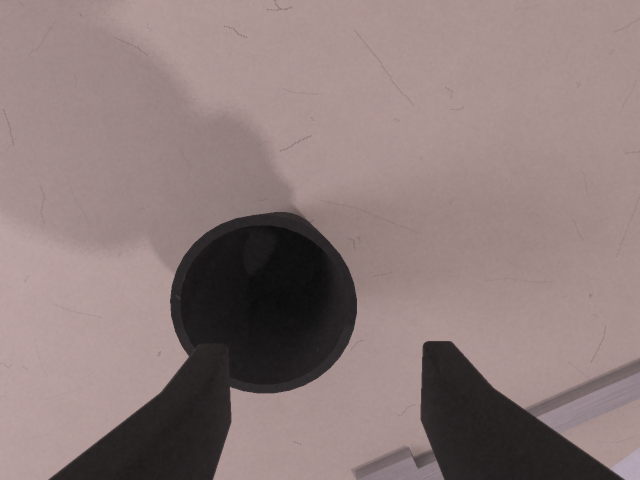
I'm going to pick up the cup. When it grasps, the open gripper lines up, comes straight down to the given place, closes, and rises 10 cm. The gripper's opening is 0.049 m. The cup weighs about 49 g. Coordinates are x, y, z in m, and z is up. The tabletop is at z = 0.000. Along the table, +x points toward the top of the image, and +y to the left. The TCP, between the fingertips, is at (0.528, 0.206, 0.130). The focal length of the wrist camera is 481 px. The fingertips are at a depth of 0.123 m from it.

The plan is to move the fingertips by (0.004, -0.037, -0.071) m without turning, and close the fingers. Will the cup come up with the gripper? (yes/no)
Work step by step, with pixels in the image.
Open fingertips: (353, 289) and (475, 288)
Their height above the table: 0.059 m
Way in: a finger hits the cup at (346, 299).
Answer: no

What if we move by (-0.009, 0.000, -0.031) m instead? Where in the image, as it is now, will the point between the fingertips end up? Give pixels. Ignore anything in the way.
(323, 363)

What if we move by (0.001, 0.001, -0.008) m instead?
(321, 367)

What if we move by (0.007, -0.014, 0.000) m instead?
(379, 358)

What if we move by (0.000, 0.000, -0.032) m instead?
(323, 337)

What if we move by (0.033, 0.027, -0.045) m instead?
(242, 227)

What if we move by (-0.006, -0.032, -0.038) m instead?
(418, 347)
